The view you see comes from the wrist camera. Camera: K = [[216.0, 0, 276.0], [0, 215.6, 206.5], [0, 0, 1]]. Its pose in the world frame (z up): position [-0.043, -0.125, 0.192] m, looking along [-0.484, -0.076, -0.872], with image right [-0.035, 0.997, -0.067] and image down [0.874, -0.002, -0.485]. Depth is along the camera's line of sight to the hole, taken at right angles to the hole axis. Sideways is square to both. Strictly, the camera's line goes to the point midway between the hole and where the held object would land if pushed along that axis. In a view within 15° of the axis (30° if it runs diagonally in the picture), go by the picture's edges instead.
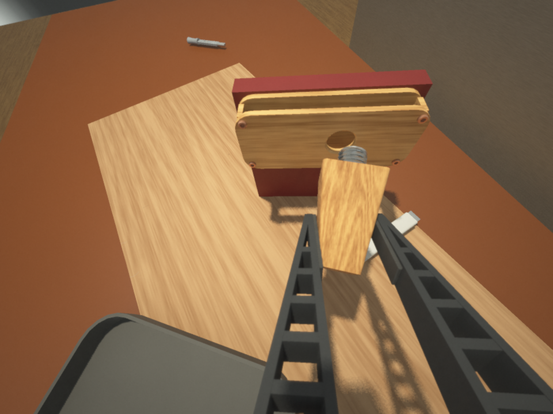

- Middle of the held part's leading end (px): x=352, y=153
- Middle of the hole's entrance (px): x=340, y=143
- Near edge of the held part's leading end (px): x=351, y=146
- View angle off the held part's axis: 58°
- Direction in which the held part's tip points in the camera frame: [0.22, -0.94, 0.26]
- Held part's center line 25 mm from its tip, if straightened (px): x=359, y=189
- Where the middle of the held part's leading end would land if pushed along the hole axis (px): x=350, y=137
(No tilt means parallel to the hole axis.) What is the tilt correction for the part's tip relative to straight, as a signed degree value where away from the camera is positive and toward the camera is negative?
+8°
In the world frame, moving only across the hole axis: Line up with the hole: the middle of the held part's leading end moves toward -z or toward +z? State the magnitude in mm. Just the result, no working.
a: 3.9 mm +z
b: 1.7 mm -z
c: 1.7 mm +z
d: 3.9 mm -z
d
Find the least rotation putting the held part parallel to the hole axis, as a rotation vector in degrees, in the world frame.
[0, -12, 12]
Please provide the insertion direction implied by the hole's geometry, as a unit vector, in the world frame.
[-1.00, 0.00, 0.00]
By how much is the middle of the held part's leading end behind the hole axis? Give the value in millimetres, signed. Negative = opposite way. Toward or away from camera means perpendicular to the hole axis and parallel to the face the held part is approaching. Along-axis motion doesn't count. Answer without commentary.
-2.3
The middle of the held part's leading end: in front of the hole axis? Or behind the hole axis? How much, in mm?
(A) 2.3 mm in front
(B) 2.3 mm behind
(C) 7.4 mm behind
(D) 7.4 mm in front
A
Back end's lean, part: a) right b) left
b
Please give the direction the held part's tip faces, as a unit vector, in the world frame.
[-0.96, 0.20, 0.21]
